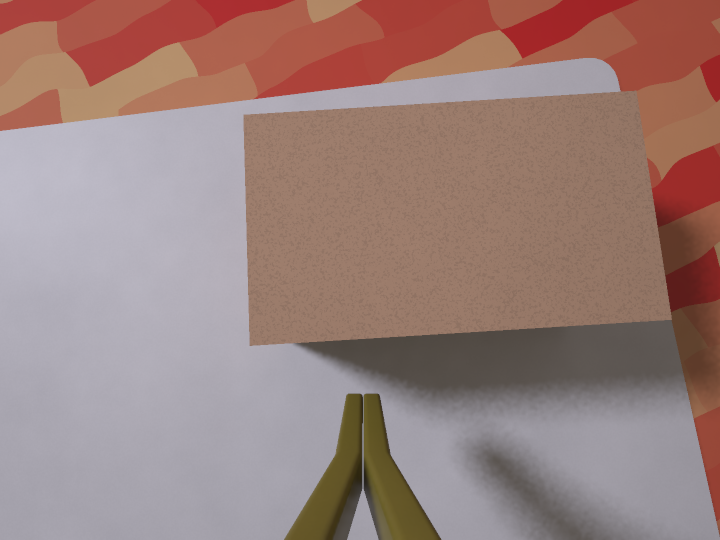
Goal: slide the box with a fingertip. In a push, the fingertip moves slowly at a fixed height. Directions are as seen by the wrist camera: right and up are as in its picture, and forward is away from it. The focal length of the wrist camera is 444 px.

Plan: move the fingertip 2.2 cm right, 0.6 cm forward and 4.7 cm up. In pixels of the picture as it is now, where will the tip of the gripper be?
(425, 272)

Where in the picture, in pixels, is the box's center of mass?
(433, 236)

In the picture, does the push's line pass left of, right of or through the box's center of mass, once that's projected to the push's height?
Through it

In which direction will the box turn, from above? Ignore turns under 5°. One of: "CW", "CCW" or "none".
none

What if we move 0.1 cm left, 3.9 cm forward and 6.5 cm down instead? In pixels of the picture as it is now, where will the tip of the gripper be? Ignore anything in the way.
(359, 534)

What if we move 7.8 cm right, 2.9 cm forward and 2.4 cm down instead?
(556, 447)

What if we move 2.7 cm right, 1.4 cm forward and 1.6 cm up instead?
(435, 355)

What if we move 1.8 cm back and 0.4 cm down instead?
(363, 443)

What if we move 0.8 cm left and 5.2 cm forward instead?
(344, 375)

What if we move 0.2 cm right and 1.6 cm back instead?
(370, 428)
